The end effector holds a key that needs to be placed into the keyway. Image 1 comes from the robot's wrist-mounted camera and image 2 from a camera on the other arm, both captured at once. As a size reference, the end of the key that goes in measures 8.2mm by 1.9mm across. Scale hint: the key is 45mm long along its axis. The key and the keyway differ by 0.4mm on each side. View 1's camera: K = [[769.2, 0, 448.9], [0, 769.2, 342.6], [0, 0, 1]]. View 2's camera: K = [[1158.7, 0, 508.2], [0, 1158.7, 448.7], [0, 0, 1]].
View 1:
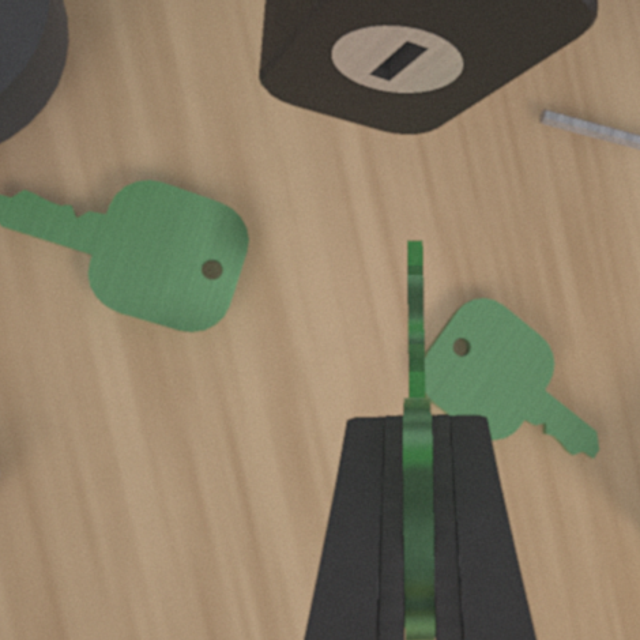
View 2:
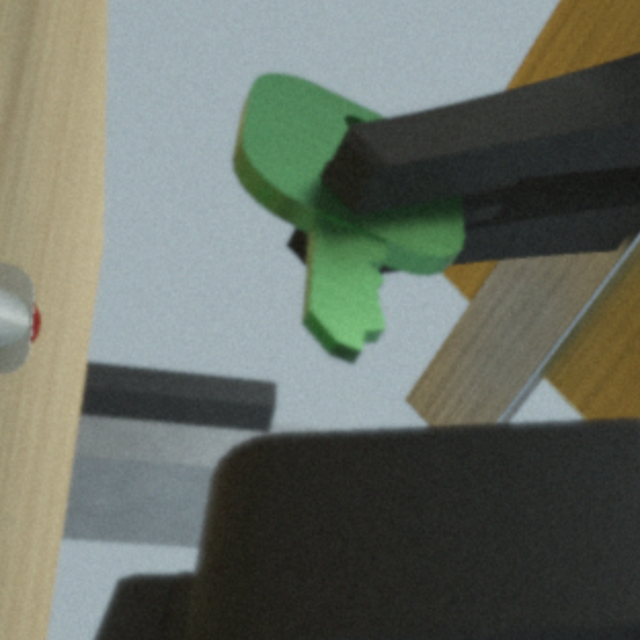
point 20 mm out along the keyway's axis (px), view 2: [435, 398]
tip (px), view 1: [415, 243]
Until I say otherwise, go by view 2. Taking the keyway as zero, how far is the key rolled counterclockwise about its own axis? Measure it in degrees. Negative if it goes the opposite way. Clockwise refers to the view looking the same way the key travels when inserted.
30
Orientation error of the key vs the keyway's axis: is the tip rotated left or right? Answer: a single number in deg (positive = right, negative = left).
0
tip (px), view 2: [345, 353]
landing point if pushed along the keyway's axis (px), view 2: [340, 478]
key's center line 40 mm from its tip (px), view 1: [419, 586]
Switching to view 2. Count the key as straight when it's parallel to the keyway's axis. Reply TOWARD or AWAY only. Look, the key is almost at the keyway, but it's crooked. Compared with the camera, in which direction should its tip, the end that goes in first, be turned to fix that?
TOWARD
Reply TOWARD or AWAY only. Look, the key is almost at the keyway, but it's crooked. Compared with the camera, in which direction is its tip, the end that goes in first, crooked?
AWAY
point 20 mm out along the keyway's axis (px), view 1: [387, 239]
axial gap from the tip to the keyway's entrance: 17.2 mm
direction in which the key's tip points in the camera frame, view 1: [-0.02, -0.99, 0.11]
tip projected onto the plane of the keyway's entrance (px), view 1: [422, 107]
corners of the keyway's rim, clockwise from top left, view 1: [368, 74], [407, 40], [429, 48], [389, 81]
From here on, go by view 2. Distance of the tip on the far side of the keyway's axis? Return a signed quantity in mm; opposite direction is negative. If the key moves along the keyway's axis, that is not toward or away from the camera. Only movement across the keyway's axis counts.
-7.3
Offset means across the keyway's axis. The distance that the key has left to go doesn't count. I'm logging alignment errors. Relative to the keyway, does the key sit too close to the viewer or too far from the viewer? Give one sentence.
It sits too close to the viewer.
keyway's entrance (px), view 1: [397, 61]
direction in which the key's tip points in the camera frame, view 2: [0.07, 0.69, -0.72]
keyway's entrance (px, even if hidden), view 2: [443, 542]
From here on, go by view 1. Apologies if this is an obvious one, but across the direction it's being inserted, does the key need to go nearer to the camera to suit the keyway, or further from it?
nearer
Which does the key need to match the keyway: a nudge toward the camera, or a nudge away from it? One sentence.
It needs a nudge toward the camera.
